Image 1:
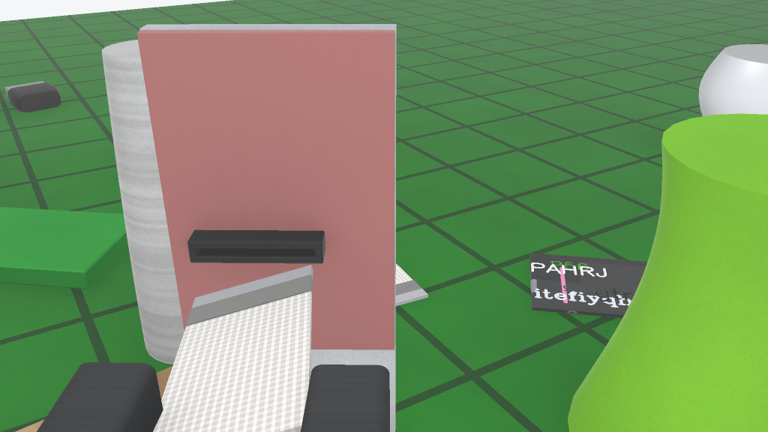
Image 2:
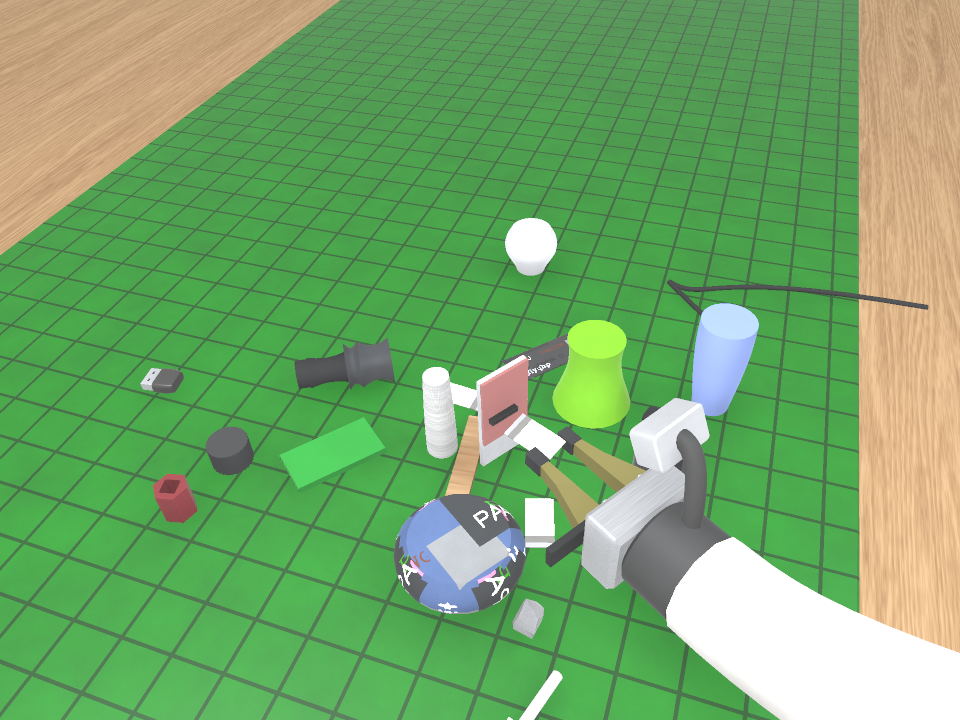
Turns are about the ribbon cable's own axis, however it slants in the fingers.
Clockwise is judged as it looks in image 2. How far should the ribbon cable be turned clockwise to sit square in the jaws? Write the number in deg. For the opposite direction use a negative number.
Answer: 15
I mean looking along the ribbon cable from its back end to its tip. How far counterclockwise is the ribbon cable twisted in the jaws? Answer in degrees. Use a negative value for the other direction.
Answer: 15
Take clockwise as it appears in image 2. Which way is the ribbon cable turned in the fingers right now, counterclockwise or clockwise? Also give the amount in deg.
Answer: Counterclockwise, 15°
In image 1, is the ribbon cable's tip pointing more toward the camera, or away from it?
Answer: Away
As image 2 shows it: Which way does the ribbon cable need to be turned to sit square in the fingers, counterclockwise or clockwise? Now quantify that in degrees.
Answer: Clockwise, 15°
